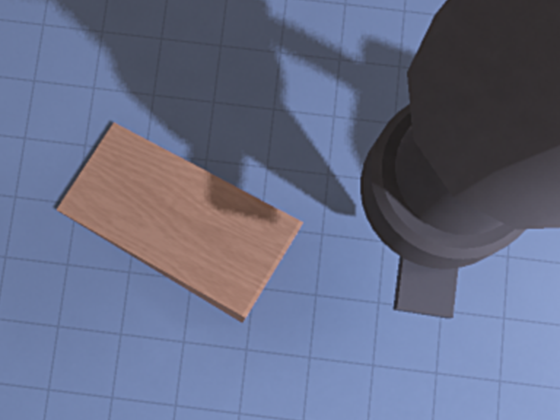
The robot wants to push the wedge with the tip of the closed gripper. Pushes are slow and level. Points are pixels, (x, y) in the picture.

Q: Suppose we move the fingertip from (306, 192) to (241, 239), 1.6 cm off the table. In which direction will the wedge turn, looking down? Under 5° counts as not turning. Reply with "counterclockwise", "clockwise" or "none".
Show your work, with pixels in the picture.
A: In the picture, it goes mostly left.
The center of mass is at (201, 233).
The push's line passes below the center of mass.
Pushing left, below the center of mass, turns it clockwise.
Answer: clockwise
